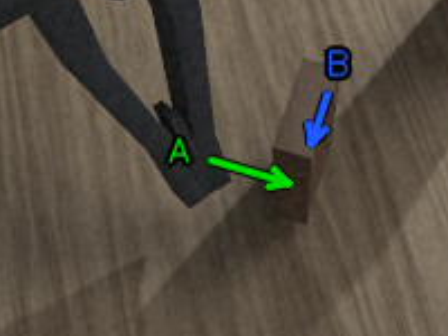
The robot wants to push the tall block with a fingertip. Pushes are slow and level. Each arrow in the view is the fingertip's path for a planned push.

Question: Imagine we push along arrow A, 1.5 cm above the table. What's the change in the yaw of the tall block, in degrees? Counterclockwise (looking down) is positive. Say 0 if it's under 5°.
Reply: 35
